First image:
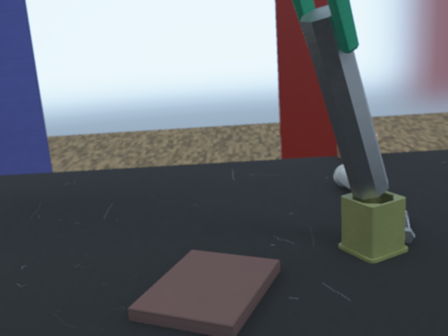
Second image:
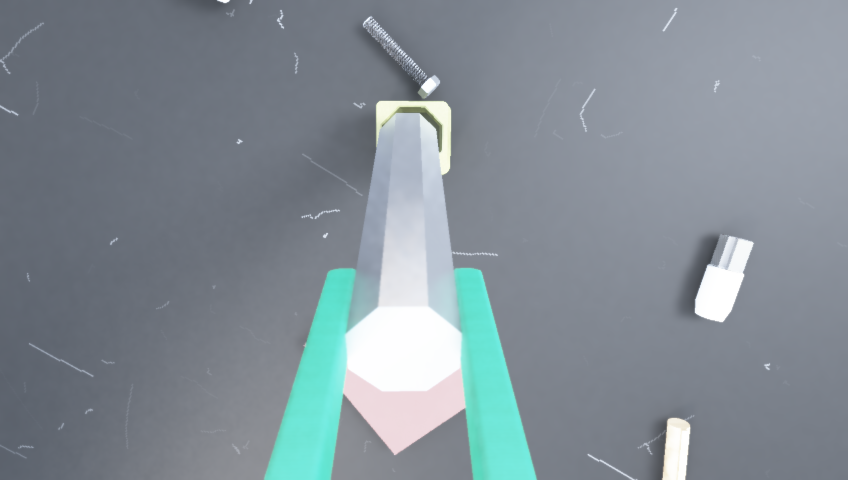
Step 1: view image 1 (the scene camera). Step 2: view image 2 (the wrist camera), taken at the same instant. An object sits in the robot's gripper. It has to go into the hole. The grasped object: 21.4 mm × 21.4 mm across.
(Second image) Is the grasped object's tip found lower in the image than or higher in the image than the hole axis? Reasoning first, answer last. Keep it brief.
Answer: Leading end at (407, 140), hole at (411, 137)
Gap along the axis ≈ 5.5 mm
Pushed straight in, it lands at (408, 140)
Its miss has a component of 2.7 px down in the image
Scale that way ≈ 2.58 px/mm
Offset = 2.7 / 2.58 = 1.0 mm
=> lower
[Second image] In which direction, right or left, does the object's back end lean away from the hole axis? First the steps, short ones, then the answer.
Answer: Leading end at (407, 140)
50 mm back along its center line: (406, 200)
If it were straight, that would be at (397, 138)
The difference has a component of 8.3 px right
At about 3.43 px/mm, that's 8.3 / 3.43 = 2.4 mm
Its back end leans asin(2.4 / 50) = 3° that way, so its leading end points left
=> right
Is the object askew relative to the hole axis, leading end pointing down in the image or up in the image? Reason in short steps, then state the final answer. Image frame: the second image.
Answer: Leading end at (407, 140)
50 mm back along its center line: (406, 200)
If it were straight, that would be at (397, 138)
The difference has a component of 62.2 px down in the image
At about 3.47 px/mm, that's 62.2 / 3.47 = 17.9 mm
Its back end leans asin(17.9 / 50) = 21° that way, so its leading end points up in the image
=> up
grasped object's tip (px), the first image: (370, 188)
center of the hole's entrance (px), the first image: (373, 196)
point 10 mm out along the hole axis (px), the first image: (373, 181)
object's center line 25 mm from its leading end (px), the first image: (360, 154)
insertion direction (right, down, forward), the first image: [0.07, 0.96, 0.26]
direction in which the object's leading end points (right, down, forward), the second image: [-0.02, -0.52, 0.85]
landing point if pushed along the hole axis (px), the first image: (370, 196)
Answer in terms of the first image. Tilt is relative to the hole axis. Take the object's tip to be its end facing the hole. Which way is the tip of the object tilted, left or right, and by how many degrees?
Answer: Right, 13 degrees
